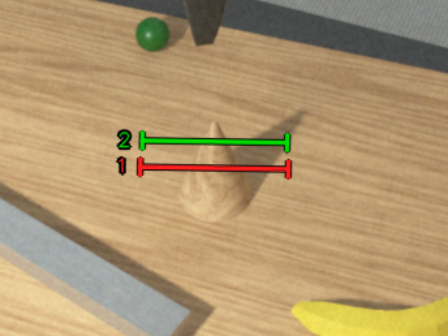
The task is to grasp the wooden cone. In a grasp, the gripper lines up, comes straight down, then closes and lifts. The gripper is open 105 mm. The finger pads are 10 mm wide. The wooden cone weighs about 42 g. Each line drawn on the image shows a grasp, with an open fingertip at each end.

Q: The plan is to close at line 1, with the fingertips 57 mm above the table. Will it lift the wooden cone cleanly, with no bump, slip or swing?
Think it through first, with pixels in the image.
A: Open fingertips: (140, 166) and (288, 169)
Way in: clear.
Between the pads: nothing. They close 10 mm to the side of it.
Answer: No
